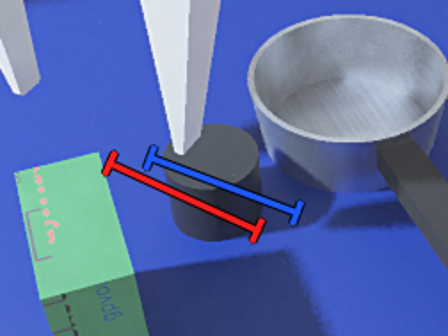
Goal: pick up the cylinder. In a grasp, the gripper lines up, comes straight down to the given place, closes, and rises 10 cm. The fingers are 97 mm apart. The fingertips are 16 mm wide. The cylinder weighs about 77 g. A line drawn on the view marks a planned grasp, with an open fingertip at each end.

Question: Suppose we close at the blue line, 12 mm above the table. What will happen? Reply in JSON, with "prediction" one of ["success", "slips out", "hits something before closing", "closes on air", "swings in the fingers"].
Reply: {"prediction": "success"}
